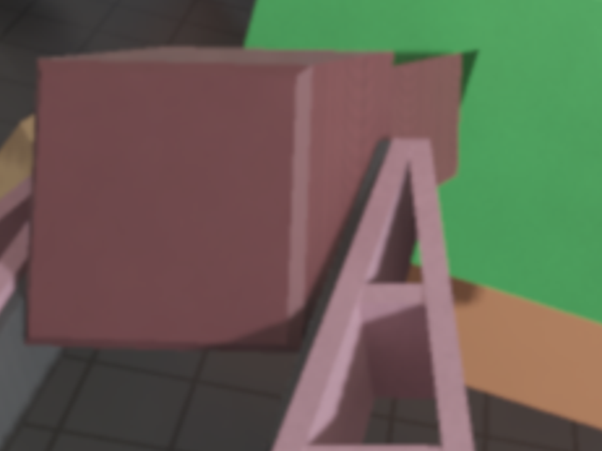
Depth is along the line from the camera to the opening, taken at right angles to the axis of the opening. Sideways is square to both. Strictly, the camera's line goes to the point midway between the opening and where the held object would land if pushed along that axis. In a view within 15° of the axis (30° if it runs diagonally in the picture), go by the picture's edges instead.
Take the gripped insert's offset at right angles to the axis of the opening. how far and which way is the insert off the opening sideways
1.4 mm right
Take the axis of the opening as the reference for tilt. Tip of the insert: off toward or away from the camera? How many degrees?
Away, 15°
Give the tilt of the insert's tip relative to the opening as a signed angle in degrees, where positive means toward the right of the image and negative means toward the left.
+10°
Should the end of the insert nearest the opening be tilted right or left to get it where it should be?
left
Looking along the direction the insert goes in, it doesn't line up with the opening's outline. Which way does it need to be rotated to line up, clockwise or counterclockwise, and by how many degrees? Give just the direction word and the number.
clockwise 19
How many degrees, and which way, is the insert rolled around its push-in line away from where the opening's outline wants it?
19° counterclockwise.
